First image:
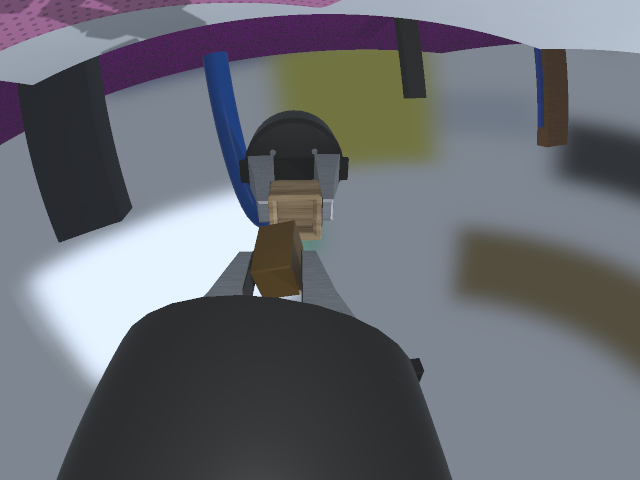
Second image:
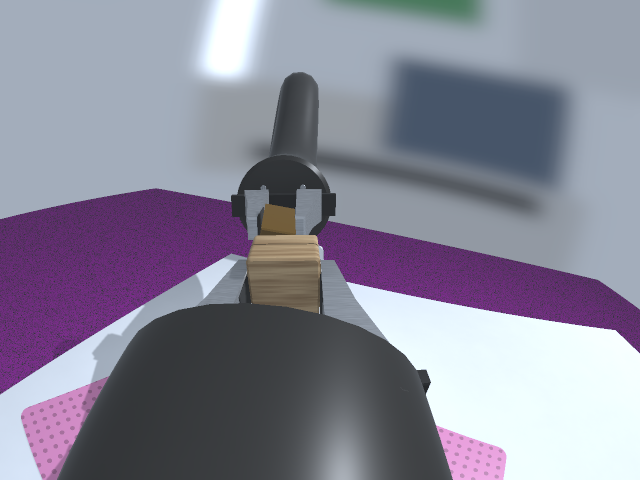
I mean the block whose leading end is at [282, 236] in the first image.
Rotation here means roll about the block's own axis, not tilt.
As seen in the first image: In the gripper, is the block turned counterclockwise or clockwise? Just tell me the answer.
counterclockwise
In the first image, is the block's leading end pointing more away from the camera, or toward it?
away
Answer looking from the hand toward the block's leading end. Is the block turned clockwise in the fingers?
no
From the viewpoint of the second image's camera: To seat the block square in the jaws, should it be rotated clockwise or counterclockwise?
counterclockwise
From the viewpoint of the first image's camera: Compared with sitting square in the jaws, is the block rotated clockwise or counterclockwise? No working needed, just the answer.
counterclockwise
